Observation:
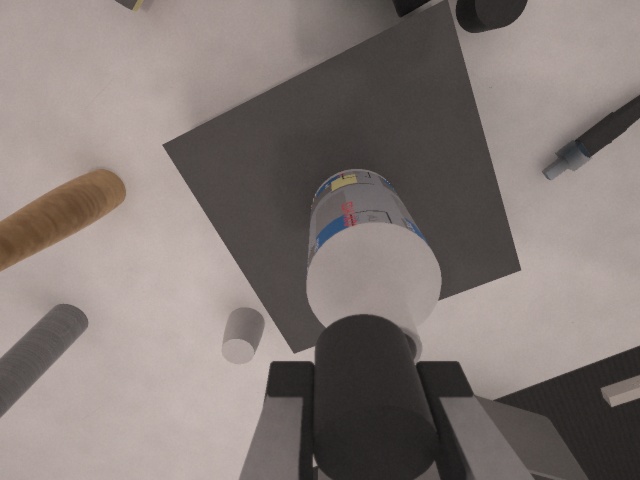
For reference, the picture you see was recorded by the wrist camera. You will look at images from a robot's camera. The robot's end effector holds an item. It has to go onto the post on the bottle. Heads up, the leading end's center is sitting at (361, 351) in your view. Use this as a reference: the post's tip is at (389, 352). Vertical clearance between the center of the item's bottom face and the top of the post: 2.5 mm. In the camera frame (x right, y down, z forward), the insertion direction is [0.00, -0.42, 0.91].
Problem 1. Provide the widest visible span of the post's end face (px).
67 px

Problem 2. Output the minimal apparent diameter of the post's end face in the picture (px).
51 px

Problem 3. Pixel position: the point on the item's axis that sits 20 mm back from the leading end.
(372, 429)

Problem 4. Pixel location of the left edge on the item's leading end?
(315, 359)

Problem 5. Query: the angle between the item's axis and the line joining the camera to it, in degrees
42°

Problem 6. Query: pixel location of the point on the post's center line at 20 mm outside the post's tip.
(407, 426)

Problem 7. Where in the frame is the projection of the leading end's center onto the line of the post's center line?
(391, 360)

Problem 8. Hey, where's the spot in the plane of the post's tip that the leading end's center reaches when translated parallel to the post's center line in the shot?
(360, 344)

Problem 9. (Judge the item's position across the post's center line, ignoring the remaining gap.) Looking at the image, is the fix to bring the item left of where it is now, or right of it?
The fix is to bring it right.

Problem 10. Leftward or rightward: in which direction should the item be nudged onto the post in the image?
Rightward

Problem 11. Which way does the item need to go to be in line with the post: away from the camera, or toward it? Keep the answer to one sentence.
It needs to go away from the camera.

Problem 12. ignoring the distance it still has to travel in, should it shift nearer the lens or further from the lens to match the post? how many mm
further from the lens, 3.8 mm

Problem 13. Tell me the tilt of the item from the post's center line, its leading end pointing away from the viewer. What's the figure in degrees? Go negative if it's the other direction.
0

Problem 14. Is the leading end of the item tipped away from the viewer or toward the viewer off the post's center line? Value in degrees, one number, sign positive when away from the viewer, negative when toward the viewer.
0
